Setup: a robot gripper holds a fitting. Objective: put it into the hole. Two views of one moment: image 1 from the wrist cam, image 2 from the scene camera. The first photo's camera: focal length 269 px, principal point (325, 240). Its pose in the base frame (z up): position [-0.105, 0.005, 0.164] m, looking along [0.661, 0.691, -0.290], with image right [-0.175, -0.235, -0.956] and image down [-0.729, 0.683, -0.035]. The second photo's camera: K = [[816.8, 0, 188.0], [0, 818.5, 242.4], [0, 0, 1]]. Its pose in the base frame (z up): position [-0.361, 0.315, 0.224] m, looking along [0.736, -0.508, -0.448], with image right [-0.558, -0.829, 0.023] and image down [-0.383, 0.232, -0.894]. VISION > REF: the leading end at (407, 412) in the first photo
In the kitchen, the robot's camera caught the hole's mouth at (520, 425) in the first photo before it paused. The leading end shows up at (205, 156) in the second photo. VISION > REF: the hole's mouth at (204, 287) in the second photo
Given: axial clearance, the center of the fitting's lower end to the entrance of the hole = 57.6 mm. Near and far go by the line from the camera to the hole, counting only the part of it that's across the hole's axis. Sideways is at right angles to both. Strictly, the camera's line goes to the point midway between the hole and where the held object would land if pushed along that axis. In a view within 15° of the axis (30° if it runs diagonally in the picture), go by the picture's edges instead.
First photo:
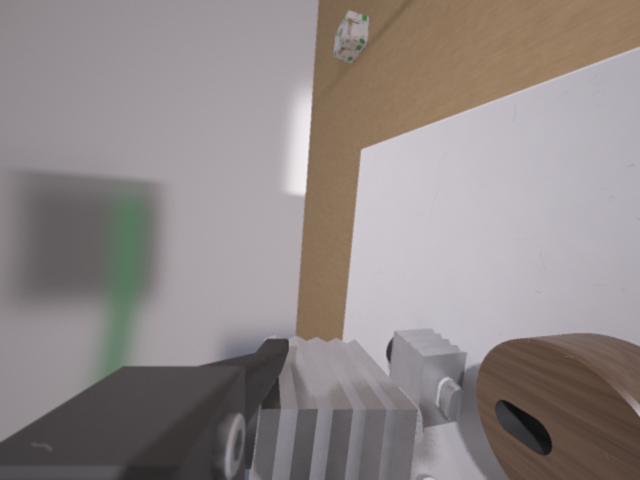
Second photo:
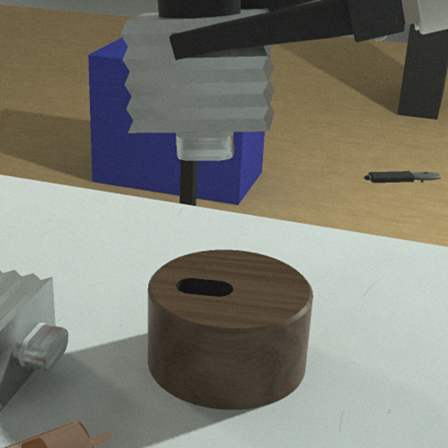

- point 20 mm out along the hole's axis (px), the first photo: (486, 433)
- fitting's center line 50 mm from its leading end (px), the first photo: (283, 412)
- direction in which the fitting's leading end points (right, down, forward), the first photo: [0.97, 0.13, 0.20]
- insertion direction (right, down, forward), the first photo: [0.96, 0.03, 0.29]
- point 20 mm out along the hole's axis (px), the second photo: (205, 247)
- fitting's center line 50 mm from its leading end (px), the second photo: (200, 38)
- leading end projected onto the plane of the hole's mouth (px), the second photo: (201, 273)
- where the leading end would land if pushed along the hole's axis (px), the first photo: (514, 394)

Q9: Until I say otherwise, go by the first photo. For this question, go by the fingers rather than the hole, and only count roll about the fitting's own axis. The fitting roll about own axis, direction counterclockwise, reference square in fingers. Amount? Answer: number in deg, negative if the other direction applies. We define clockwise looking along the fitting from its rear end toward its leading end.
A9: +0.4

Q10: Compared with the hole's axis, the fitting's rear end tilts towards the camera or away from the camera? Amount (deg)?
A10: away, 0.5°

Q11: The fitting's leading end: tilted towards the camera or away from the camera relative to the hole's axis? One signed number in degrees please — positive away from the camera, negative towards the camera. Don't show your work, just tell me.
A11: -0.5

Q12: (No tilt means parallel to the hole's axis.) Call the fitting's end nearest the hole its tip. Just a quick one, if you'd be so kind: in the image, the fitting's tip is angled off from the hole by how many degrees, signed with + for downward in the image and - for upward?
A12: +7.4°

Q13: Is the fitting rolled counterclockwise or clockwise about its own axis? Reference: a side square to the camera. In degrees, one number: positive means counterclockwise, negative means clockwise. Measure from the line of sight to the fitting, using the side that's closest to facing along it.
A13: -31.4
